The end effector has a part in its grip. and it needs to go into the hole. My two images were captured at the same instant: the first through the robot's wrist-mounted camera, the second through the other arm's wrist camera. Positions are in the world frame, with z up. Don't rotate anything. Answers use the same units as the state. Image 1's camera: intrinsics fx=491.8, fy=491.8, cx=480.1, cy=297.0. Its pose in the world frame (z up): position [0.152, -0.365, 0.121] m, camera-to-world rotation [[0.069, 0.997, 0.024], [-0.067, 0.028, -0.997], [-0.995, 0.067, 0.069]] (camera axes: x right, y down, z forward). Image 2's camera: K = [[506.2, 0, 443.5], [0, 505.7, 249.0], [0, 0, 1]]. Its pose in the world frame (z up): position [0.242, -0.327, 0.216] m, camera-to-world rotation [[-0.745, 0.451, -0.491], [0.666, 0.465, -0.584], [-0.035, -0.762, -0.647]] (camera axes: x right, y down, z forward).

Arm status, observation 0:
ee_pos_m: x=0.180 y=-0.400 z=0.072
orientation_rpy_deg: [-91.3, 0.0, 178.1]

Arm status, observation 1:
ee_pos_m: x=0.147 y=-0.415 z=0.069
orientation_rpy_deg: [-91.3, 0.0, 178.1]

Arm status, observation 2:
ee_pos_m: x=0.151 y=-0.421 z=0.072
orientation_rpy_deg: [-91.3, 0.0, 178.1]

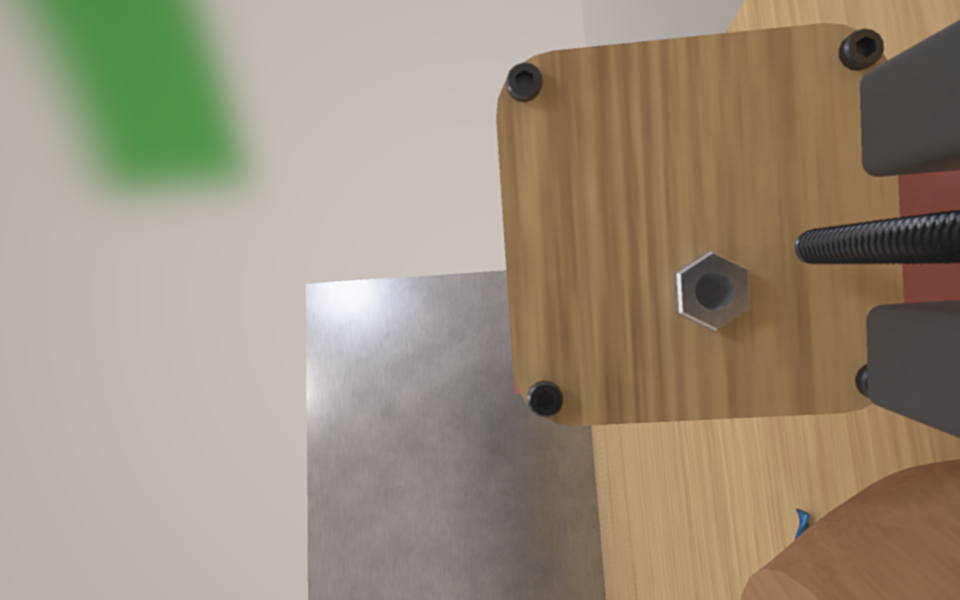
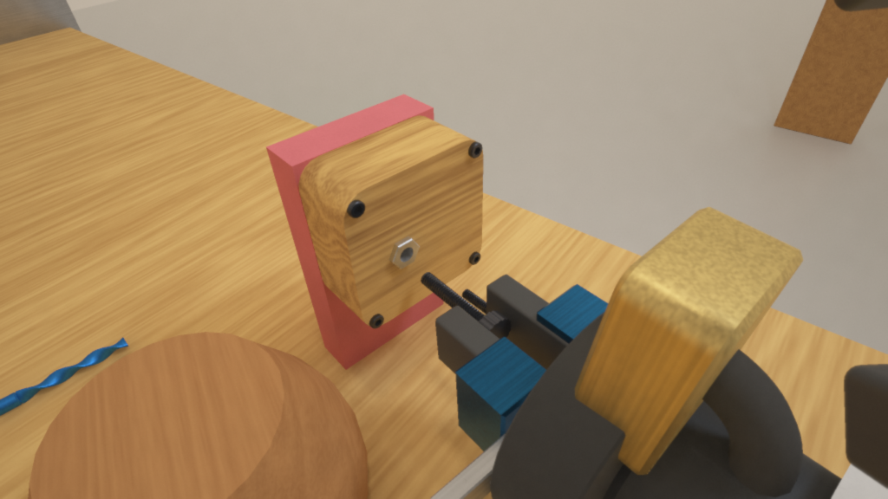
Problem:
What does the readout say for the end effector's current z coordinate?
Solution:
0.072
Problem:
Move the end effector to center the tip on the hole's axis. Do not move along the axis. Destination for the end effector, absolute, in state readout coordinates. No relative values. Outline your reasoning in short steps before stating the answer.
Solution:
Now at x=0.151 y=-0.421 z=0.072
Move by x=0.006 y=0.000 z=0.015
x: 0.151 + 0.006 = 0.157
y: -0.421 + 0.000 = -0.421
z: 0.072 + 0.015 = 0.087
Answer: x=0.157 y=-0.421 z=0.087
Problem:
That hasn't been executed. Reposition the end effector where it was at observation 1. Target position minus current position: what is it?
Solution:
x=-0.004 y=0.006 z=-0.003
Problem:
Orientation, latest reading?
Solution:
[-91.3, 0.0, 178.1]
